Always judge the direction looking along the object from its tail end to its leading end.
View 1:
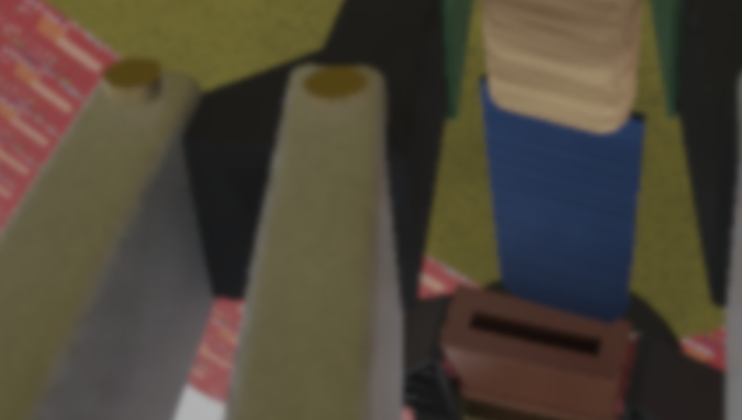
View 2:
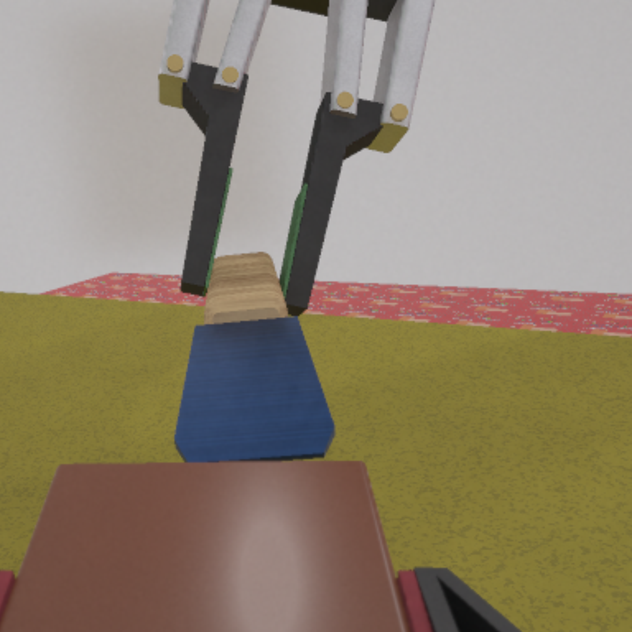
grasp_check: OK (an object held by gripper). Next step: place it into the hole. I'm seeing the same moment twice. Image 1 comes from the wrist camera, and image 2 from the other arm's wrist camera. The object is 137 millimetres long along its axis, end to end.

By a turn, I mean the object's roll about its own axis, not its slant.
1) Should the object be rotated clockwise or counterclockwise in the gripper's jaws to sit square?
counterclockwise
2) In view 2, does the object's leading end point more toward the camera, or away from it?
toward
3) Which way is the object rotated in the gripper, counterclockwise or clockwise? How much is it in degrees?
clockwise, 18°
